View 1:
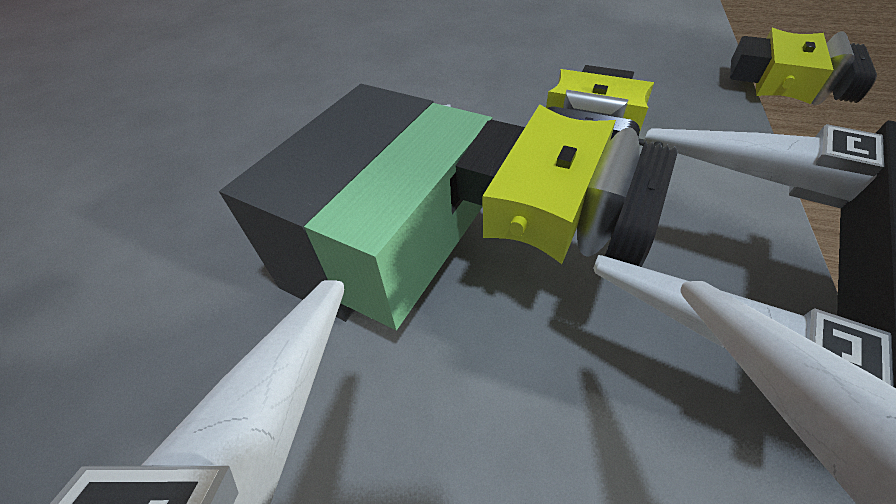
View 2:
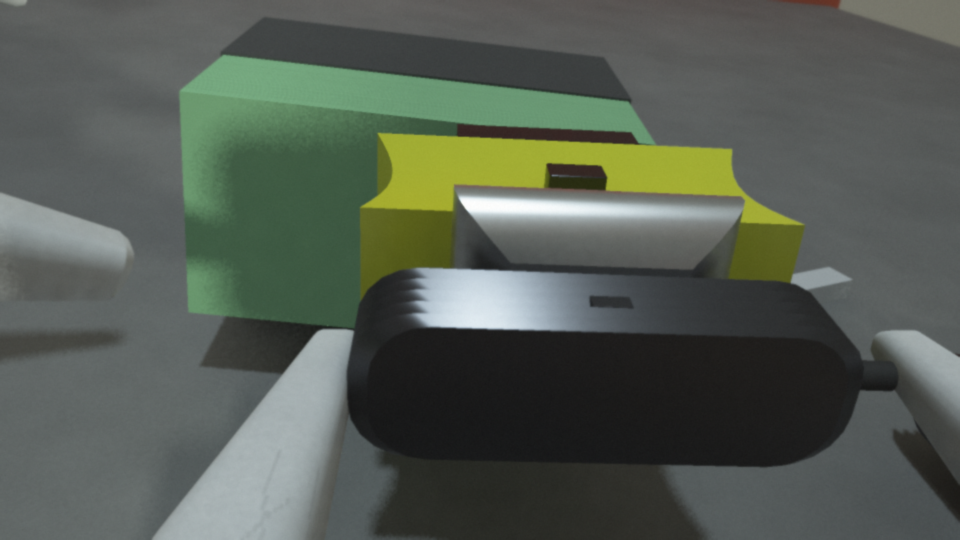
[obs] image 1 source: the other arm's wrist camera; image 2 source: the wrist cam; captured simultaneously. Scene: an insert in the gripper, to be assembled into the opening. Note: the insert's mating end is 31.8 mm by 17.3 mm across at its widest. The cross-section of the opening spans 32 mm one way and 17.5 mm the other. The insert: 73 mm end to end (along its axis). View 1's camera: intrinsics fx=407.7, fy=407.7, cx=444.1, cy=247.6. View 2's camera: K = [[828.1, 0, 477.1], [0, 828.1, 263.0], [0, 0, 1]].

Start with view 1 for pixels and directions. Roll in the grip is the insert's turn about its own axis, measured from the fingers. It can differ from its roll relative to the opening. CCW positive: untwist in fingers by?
+3°
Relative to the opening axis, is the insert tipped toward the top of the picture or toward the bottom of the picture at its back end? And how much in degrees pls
up, 1°
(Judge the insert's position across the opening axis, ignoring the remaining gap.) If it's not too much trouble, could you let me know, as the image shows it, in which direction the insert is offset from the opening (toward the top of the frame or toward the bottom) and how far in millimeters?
Toward the top of the frame, 6.6 mm
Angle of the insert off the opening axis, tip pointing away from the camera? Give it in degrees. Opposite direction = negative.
-1
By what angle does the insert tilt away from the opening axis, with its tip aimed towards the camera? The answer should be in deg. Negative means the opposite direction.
1
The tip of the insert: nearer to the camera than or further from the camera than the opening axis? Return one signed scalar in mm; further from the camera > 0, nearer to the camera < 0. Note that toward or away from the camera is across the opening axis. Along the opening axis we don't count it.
-4.1
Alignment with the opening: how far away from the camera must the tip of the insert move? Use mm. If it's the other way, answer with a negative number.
4.1
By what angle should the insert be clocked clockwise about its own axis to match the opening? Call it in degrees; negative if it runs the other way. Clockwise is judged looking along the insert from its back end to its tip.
3
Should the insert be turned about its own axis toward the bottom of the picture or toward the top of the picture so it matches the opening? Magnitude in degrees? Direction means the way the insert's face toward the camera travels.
up, 3°
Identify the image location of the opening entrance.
(469, 173)
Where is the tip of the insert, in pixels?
(472, 158)
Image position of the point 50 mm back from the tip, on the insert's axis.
(594, 190)
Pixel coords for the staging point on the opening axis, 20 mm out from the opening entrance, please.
(513, 186)
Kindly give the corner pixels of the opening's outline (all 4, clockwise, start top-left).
(486, 136), (485, 168), (452, 212), (451, 179)
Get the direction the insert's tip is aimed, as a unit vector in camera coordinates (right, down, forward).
[-0.89, -0.32, 0.34]
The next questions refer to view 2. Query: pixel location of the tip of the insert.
(539, 170)
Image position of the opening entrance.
(527, 205)
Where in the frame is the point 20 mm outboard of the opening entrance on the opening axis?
(534, 250)
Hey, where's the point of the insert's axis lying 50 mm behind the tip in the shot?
(578, 299)
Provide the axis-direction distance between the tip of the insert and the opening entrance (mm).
0.9 mm
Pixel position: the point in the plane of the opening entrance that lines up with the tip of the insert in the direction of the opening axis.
(539, 168)
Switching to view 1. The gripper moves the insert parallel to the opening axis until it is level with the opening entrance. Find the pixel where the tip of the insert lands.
(470, 157)
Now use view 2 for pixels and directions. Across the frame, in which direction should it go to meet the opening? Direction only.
left
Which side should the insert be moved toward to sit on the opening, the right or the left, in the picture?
left
